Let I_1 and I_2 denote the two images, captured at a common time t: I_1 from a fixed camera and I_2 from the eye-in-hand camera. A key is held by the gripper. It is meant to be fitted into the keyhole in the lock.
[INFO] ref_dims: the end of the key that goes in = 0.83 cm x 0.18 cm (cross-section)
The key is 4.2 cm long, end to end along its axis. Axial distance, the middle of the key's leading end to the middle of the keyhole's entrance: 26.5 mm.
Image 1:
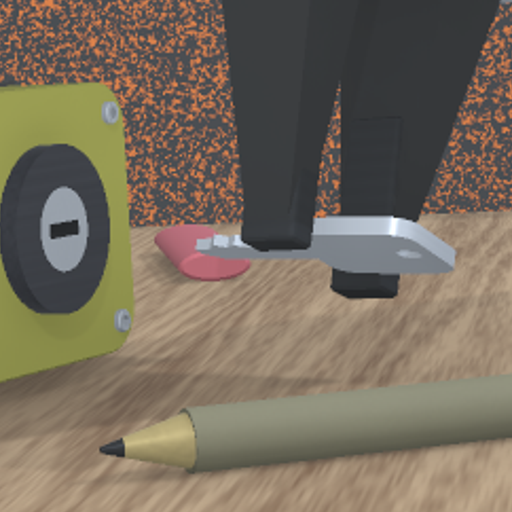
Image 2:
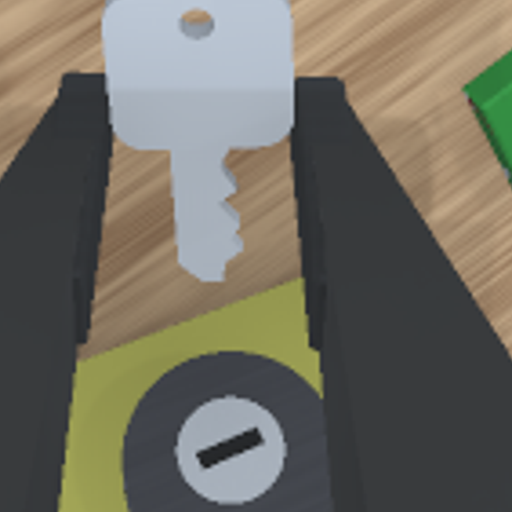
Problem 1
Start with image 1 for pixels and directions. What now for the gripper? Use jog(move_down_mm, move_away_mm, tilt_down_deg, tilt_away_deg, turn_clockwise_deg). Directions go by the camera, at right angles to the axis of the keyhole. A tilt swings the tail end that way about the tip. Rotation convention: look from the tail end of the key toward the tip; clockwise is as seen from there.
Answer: jog(-3.0, -0.3, 0, 0, -23)
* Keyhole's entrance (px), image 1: [64, 229]
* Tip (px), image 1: [200, 246]
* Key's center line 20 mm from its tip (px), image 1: [307, 246]
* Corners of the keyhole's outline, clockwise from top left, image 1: [49, 224], [78, 219], [79, 234], [50, 239]
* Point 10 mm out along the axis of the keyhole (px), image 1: [114, 228]
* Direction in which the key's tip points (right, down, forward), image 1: [-0.84, -0.01, 0.54]
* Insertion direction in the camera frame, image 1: [-0.84, -0.02, 0.54]
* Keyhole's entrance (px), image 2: [230, 448]
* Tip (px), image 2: [212, 275]
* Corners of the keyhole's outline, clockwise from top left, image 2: [195, 452], [257, 426], [265, 443], [202, 470]
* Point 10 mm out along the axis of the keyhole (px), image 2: [227, 392]
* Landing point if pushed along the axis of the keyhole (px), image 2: [221, 427]
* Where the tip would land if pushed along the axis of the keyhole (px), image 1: [65, 247]
